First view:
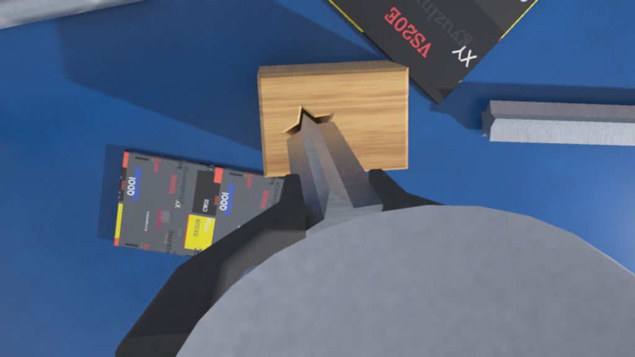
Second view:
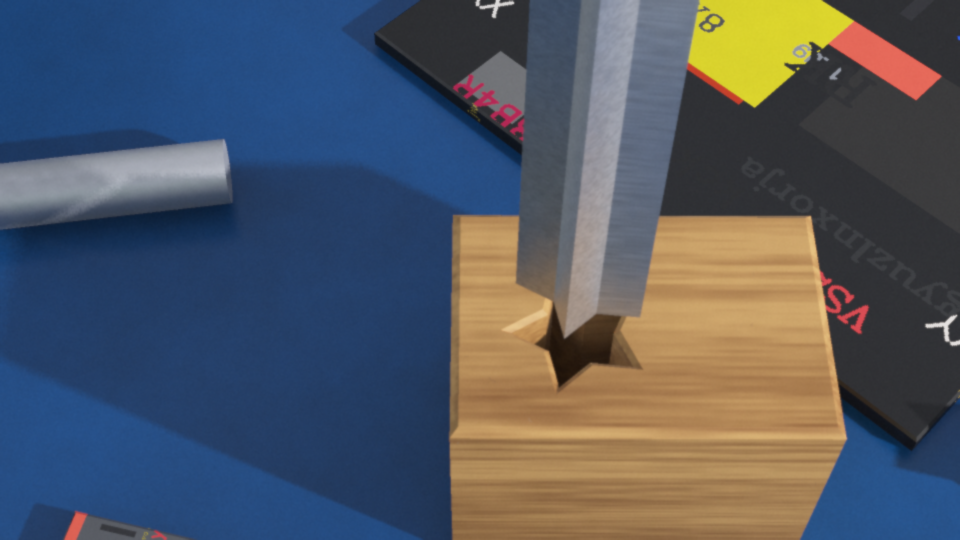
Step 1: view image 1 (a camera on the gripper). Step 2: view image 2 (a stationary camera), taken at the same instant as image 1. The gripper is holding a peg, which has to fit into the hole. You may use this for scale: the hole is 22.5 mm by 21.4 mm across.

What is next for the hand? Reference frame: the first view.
It's lined up and straight, so guide it straight in.
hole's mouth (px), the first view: [310, 131]
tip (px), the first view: [313, 138]
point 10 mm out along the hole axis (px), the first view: [312, 135]
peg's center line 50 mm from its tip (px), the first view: [323, 167]
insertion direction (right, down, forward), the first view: [-0.07, -0.27, 0.96]
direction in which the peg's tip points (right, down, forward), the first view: [-0.07, -0.27, 0.96]
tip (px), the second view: [583, 283]
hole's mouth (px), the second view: [577, 330]
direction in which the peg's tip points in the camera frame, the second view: [-0.01, 0.56, 0.83]
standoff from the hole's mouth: 15 mm
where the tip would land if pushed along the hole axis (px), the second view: [577, 330]
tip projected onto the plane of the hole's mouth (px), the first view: [310, 131]
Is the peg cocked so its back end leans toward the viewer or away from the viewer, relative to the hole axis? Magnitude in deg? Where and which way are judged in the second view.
0°
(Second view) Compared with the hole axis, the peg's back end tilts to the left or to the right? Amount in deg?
0°
